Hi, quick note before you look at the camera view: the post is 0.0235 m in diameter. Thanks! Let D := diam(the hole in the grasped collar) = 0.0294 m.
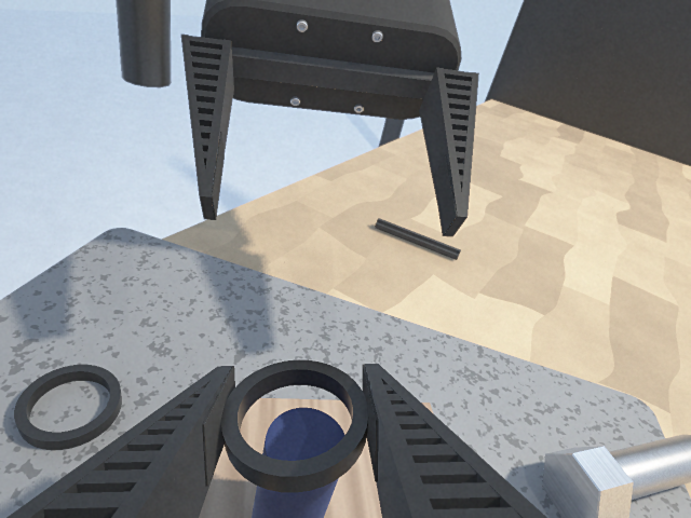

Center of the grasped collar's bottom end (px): (296, 426)
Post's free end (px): (307, 443)
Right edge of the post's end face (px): (347, 453)
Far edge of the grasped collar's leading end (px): (311, 376)
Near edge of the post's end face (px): (297, 482)
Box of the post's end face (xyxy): [265, 407, 347, 484]
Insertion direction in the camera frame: [-0.20, 0.79, 0.57]
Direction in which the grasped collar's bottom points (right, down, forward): [-0.01, 0.86, 0.51]
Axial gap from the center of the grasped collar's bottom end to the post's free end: 10 mm
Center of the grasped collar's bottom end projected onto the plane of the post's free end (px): (291, 447)

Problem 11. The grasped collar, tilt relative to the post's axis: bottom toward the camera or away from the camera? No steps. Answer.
Toward

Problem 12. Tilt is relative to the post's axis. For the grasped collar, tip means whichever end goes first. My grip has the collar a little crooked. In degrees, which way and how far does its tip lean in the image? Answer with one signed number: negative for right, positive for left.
-11.4°

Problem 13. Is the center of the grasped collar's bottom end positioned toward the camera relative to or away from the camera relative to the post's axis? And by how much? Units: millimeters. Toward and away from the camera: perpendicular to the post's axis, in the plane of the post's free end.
Toward, 3 mm

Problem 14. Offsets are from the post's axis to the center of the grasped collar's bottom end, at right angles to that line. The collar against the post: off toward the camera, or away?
toward the camera
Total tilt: 12.0 degrees
